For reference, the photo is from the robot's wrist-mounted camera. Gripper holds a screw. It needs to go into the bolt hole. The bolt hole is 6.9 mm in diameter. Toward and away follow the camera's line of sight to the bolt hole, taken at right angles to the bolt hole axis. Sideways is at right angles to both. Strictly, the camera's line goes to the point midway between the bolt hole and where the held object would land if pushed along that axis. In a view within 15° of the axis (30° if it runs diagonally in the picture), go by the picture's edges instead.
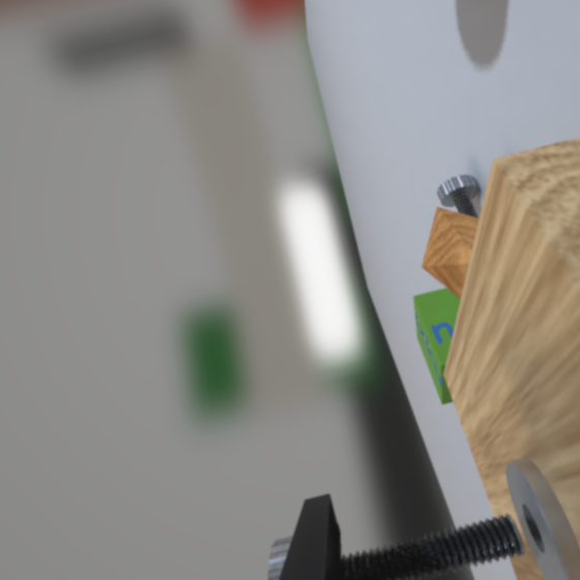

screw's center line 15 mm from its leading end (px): (432, 554)
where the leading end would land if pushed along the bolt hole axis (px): (533, 529)
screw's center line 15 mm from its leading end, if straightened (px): (432, 554)
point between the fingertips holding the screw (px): (331, 547)
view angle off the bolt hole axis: 78°
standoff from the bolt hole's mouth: 3.1 mm
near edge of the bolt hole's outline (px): (537, 526)
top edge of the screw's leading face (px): (508, 513)
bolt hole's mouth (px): (533, 528)
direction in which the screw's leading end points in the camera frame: [0.97, -0.24, 0.00]
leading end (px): (516, 533)
